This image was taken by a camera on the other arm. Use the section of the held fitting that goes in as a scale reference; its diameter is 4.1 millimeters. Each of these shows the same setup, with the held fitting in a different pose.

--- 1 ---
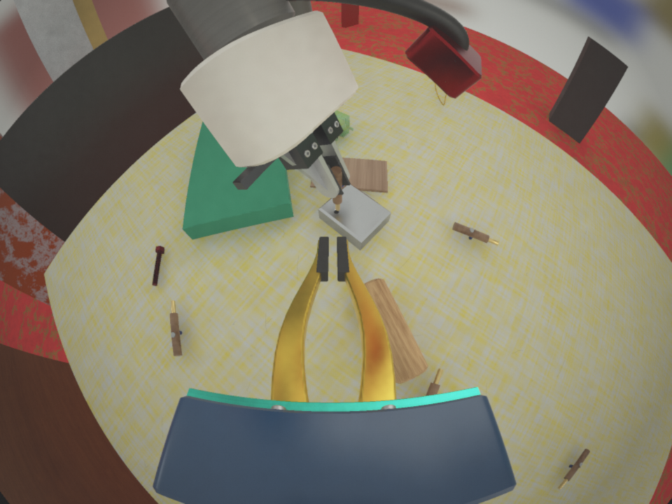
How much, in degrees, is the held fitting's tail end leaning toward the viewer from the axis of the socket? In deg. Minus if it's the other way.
2

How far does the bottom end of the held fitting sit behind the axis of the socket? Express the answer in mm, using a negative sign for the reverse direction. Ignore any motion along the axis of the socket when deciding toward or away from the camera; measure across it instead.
-1
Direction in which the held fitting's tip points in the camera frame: [0.02, 0.43, 0.90]

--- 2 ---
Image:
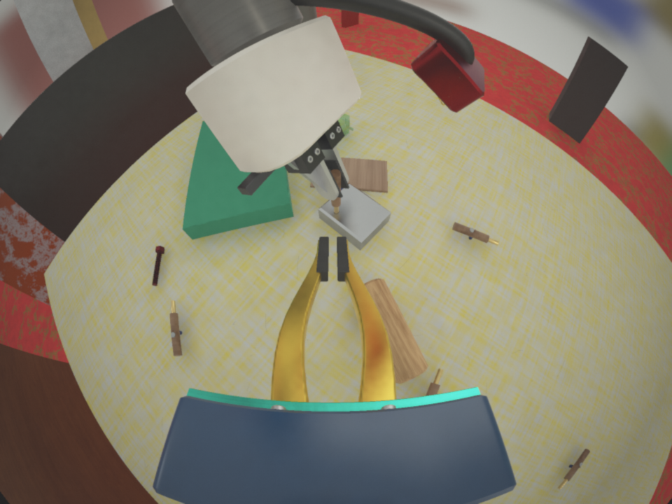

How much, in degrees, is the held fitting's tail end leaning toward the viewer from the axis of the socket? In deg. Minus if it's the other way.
0

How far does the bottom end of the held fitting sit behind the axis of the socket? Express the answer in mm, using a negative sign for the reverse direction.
0
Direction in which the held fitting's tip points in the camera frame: [0.01, 0.46, 0.89]

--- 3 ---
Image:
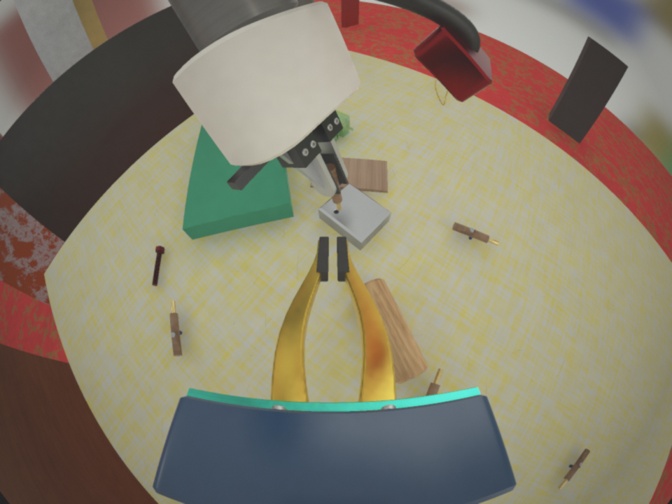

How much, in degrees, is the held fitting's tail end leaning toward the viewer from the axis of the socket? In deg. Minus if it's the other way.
0

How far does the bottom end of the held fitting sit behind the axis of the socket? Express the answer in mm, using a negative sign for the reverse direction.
-4
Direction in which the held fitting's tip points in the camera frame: [0.15, 0.45, 0.88]
